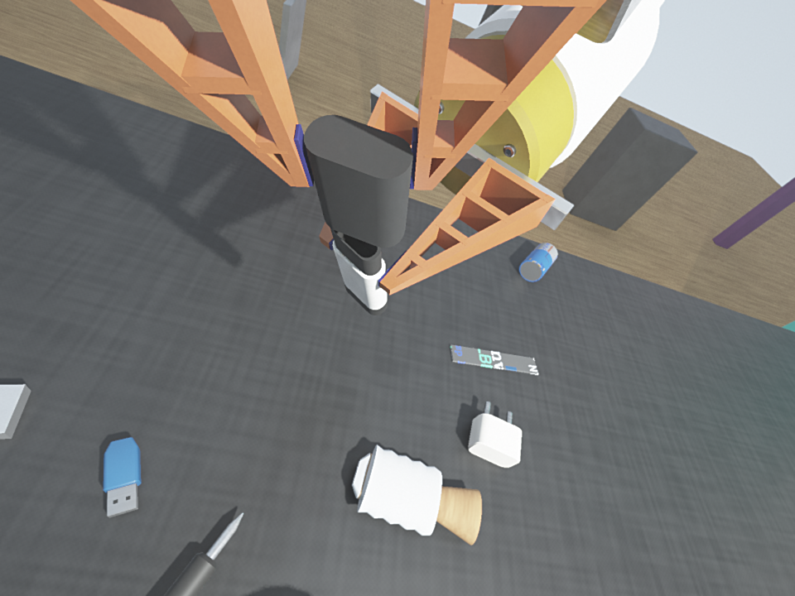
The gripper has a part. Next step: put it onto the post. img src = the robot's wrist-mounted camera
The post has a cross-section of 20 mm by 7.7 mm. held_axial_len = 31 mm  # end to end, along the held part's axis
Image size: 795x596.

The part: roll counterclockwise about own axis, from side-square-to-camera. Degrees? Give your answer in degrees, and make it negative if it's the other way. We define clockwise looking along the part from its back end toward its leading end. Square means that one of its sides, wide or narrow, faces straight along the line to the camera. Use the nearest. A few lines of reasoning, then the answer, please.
Across its leading end, its midline runs from [326, 207] to [403, 236]
Square to the camera, that would run from [322, 224] to [405, 219]
So it's rolled about 28° clockwise
=> -28
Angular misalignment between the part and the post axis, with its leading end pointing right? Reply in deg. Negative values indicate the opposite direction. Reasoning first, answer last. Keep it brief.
Leading end at [364, 221]
30 mm back along its center line: [358, 147]
If it were straight, that would be at [354, 147]
The difference has a component of 4.1 px right
At about 4.59 px/mm, that's 4.1 / 4.59 = 0.9 mm
Its back end leans asin(0.9 / 30) = 2° that way, so its leading end points left
=> -2
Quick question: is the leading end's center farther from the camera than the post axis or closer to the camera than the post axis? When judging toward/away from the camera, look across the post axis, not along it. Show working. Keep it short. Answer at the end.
Leading end at [364, 221], post at [355, 237]
Gap along the axis ≈ 11.2 mm
Pushed straight on, it lands at [367, 240]
Its miss has a component of 5.3 px closer to the camera
Scale that way ≈ 2.75 px/mm
Offset = 5.3 / 2.75 = 1.9 mm
=> closer
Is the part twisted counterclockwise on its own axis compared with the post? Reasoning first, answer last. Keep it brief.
Across its leading end, its midline runs from [326, 207] to [403, 236]
Matched to the post, that would run from [336, 196] to [393, 248]
So it's rolled about 23° counterclockwise
=> yes
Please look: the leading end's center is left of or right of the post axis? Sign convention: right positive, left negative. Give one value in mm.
3.6
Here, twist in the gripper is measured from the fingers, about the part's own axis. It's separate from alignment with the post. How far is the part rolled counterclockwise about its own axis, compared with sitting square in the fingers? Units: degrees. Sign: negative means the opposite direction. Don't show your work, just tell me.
-21
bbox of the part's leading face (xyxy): [324, 197, 404, 248]
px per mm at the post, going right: 3.1
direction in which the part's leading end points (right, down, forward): [-0.04, 0.35, 0.93]
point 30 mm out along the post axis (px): [343, 176]
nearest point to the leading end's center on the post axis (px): [351, 218]
